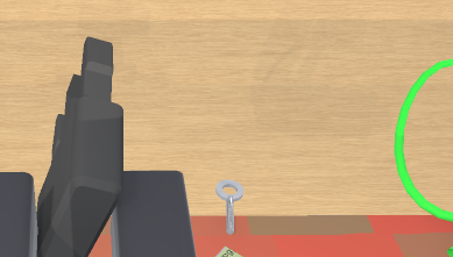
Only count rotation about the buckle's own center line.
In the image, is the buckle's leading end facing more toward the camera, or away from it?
away

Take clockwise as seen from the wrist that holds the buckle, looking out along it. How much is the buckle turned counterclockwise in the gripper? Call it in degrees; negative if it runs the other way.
-17
